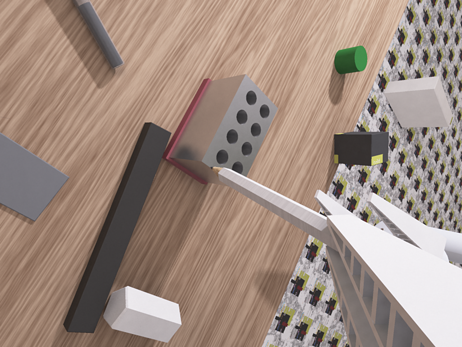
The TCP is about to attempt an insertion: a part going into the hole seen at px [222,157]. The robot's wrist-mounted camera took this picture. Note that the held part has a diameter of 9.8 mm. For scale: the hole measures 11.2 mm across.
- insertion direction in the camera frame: [-0.64, -0.10, 0.76]
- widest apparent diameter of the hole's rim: 15 px
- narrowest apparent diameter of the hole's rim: 12 px
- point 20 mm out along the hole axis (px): [240, 159]
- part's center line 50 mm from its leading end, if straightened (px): [263, 174]

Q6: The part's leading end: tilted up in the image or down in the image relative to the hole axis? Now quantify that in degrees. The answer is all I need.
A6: up, 9 degrees

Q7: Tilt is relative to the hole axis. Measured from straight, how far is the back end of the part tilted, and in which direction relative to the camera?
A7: 12°, toward the camera

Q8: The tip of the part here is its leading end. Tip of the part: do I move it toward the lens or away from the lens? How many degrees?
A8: Toward the lens, 12°
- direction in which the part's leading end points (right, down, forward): [-0.45, -0.23, 0.86]
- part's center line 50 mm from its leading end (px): [246, 186]
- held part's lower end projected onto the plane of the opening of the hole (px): [206, 166]

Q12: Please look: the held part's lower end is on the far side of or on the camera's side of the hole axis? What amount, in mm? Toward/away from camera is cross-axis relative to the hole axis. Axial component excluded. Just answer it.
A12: camera's side, 13.6 mm

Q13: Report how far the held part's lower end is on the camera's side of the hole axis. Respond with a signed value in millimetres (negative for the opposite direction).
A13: 13.6

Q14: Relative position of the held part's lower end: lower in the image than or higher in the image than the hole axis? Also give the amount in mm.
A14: lower, 8.0 mm

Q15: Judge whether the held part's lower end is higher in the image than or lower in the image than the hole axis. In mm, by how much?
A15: lower, 8.0 mm
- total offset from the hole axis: 15.8 mm
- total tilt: 15 degrees
